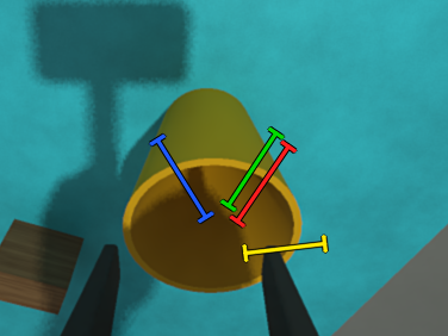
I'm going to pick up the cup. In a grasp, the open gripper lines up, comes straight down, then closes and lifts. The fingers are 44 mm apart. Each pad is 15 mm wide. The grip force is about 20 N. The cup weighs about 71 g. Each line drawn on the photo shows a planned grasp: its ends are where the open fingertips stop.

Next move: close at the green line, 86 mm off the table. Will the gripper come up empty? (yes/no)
no
